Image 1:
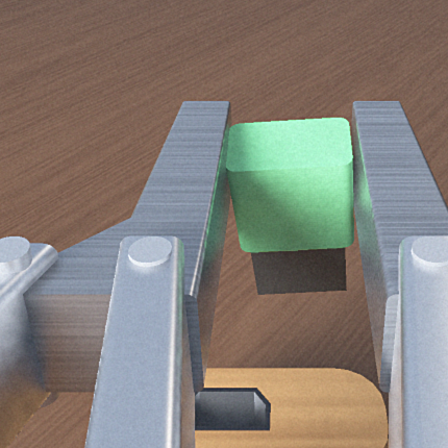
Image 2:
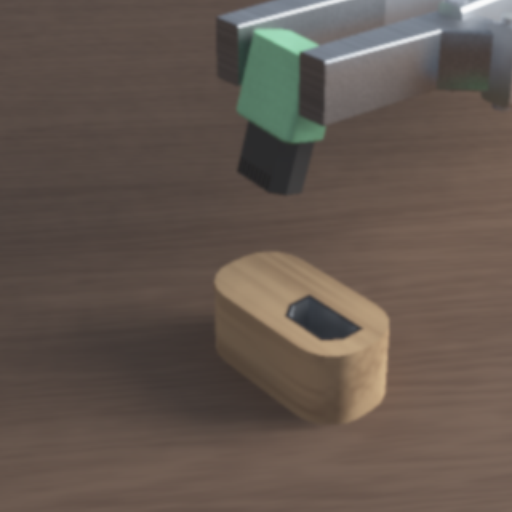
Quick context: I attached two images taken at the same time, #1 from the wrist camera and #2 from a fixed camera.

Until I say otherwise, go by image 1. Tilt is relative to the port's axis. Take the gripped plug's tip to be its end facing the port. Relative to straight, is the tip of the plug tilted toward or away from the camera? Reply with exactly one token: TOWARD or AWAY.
AWAY
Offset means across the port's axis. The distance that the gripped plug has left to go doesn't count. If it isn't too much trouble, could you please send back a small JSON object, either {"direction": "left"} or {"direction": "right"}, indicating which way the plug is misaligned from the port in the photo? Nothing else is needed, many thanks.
{"direction": "right"}
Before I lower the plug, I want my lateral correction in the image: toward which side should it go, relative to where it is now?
The left.
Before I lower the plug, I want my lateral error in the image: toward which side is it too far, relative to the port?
The right.
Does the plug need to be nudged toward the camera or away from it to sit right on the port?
Toward it
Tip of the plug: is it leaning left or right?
Right.
